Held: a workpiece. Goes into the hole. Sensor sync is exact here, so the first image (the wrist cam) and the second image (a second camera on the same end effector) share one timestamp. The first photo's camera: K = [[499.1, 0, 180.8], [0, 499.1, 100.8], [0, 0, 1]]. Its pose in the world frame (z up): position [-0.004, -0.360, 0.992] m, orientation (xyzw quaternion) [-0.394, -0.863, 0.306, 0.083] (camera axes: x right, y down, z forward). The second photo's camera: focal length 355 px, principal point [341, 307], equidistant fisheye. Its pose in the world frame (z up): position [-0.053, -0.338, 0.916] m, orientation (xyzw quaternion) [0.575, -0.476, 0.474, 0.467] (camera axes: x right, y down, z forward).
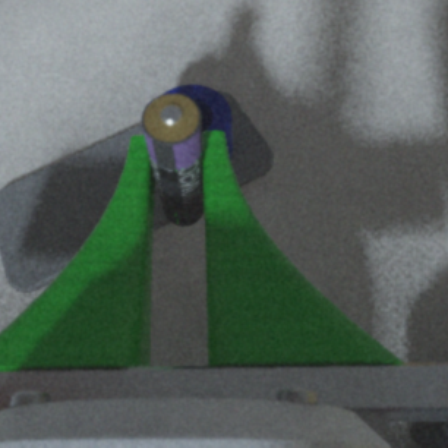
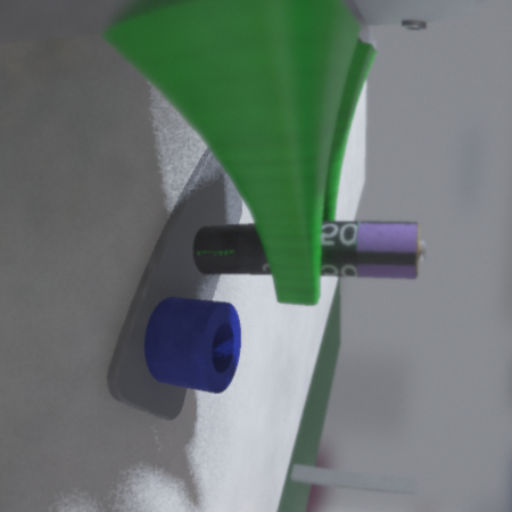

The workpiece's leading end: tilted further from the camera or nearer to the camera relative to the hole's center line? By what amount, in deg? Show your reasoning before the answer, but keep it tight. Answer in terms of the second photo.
If it were straight, the workpiece would be seen about 61° from end-on
It's seen about 56° from end-on
Its tail end leans 61 - 56 = 5° nearer to the camera, so its leading end points further from the camera
Final answer: Further, 5 degrees
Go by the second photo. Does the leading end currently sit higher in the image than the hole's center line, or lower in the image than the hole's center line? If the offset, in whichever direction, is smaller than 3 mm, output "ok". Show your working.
Leading end at [205, 250], hole at [223, 348]
Gap along the axis ≈ 0.6 mm
Pushed straight in, it lands at [202, 250]
Its miss has a component of 95.5 px toward the top of the picture
Scale that way ≈ 4.29 px/mm
Offset = 95.5 / 4.29 = 22.3 mm
Final answer: Higher
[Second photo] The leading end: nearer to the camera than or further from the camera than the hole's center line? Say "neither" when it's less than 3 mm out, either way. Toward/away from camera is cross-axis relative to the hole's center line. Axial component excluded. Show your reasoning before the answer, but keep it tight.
The second photo: leading end at [205, 250], hole at [223, 348]
The first photo: leading end at [184, 206], hole at [189, 117]
Let g be the gap along the axis, d the offset away from the second photo's camera, and s the offset downward in the second photo
s ≈ -22.2 mm
In the second photo it looks -7.1 mm out along the axis: 0.91 g + 0.42 d + 0.06 s = -7.1
In the first photo it looks -4.6 mm across the axis (right is positive): -0.71 d + 0.7 s = -4.6
Solving: g = 0.8 mm, d = -15.4 mm
Final answer: Nearer
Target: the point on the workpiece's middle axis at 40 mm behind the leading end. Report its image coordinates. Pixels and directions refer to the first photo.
[172, 128]
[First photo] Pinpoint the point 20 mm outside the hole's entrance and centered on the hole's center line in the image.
[182, 71]
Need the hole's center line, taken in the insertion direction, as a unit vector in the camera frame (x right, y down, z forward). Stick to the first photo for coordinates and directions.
[0.10, 0.59, 0.80]
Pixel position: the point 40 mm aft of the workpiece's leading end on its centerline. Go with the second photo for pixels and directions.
[396, 249]
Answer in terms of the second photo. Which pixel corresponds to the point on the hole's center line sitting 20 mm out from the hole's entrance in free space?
[299, 357]
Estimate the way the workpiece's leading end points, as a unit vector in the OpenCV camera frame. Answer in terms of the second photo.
[-0.98, -0.04, 0.20]
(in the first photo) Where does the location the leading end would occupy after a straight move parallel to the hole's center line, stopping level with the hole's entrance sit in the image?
[184, 207]
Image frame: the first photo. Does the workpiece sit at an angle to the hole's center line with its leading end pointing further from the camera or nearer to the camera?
Further
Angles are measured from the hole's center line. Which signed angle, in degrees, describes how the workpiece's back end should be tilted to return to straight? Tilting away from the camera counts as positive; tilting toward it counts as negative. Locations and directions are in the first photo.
+5°
